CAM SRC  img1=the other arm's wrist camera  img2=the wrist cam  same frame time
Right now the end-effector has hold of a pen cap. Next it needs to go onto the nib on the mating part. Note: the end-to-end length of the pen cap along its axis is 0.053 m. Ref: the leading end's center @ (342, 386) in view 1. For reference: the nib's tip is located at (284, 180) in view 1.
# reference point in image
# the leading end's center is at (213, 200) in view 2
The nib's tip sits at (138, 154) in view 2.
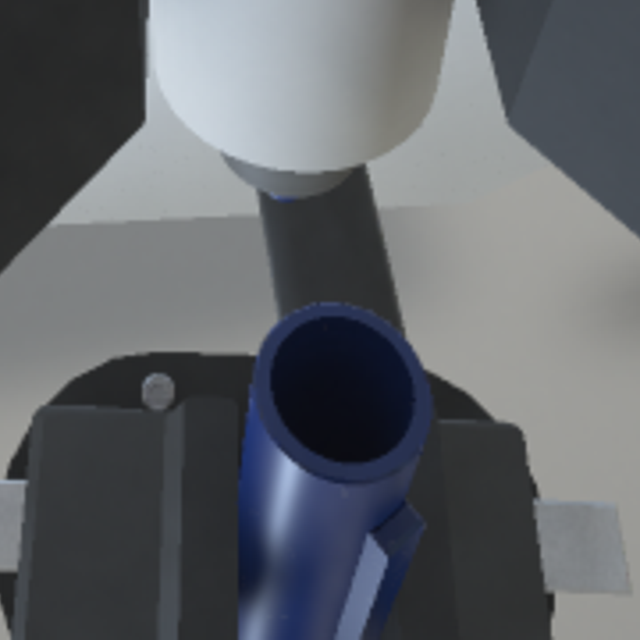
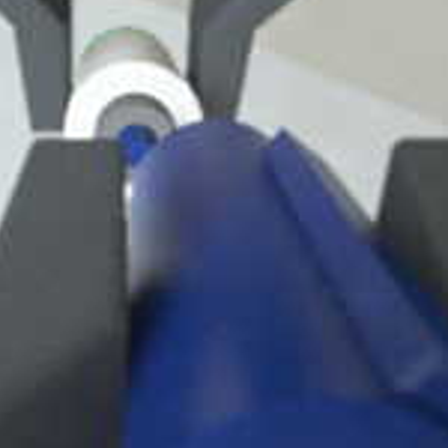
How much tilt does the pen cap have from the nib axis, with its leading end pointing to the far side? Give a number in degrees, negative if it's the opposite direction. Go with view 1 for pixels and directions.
-1
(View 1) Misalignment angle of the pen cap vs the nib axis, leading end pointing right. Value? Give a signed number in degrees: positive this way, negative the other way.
2
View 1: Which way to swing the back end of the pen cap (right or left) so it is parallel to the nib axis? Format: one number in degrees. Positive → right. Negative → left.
2
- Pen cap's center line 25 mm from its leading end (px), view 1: (314, 503)
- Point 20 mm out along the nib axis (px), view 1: (273, 324)
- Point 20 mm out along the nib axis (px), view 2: (144, 195)
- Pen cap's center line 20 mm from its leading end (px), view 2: (234, 276)
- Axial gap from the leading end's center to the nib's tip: 27.4 mm
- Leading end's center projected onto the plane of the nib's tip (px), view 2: (189, 143)
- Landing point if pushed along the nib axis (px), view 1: (371, 198)
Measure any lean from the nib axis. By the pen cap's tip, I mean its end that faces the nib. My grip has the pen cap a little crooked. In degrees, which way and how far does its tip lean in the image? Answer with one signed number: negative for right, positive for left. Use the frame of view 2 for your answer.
-2°
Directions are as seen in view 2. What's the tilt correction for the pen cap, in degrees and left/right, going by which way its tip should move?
2° left
